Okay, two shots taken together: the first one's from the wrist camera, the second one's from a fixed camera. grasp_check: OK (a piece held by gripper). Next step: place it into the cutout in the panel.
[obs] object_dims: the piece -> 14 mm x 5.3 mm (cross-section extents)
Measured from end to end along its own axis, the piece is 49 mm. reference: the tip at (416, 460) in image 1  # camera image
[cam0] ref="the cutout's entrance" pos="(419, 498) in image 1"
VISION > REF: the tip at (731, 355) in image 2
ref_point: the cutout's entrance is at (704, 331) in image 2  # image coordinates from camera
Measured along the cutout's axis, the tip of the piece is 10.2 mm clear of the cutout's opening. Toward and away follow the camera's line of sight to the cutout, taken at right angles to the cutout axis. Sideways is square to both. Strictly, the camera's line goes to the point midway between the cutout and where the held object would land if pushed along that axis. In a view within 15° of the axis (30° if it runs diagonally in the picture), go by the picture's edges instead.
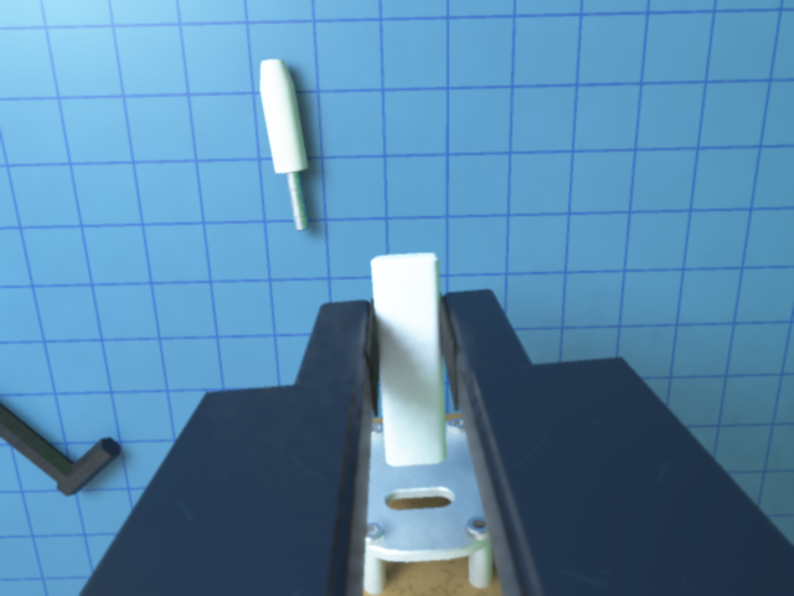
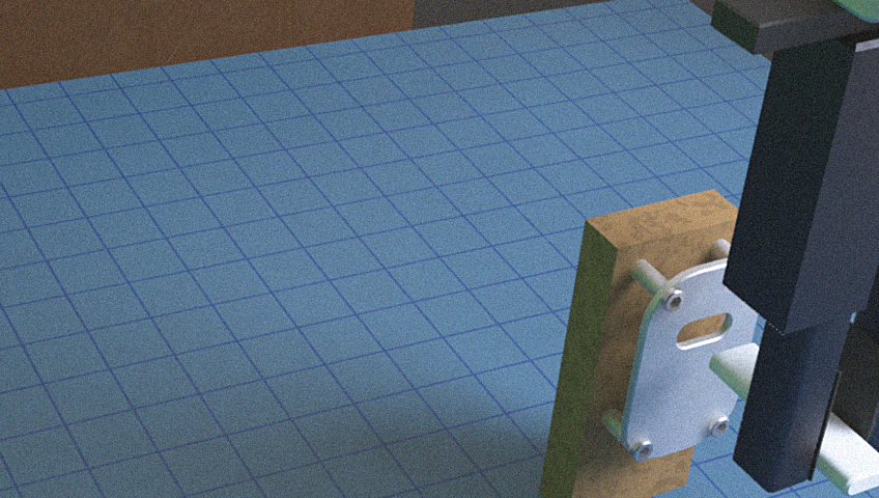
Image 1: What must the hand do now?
It's lined up and straight, so guide it straight in.
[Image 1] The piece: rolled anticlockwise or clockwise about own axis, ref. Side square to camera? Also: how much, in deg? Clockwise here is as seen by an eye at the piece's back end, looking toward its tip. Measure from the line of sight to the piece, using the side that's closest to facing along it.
1° anticlockwise
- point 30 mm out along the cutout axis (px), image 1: (412, 382)
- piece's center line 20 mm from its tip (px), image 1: (412, 381)
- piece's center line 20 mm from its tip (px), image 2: (785, 404)
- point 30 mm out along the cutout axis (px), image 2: (785, 404)
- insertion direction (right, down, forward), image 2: [-0.50, -0.52, 0.70]
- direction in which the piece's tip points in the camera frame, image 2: [-0.50, -0.51, 0.70]
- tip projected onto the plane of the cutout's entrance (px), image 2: (704, 330)
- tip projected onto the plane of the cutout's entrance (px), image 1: (418, 498)
